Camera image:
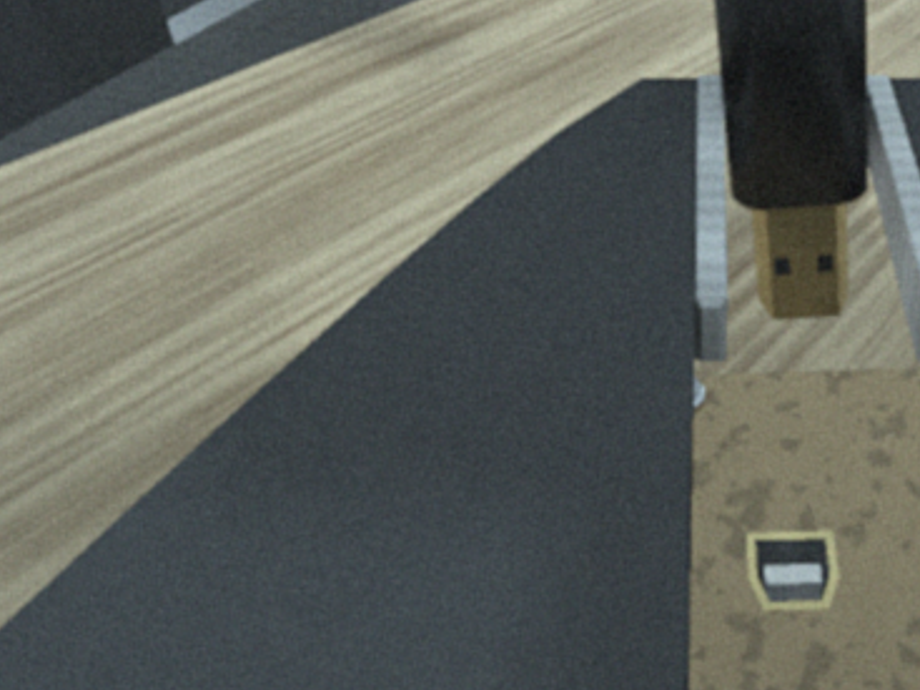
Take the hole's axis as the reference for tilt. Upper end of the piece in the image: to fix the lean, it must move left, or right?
right

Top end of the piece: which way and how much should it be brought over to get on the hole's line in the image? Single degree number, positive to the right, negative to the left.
4°

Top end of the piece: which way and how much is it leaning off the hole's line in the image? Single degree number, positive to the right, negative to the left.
-4°

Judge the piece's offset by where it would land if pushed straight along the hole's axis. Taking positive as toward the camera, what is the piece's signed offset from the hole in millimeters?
+2.7 mm

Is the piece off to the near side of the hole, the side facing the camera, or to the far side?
near

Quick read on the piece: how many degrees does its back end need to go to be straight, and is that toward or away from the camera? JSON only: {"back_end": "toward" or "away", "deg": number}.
{"back_end": "toward", "deg": 4}

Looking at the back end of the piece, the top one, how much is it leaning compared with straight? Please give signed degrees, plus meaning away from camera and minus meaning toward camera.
+4°
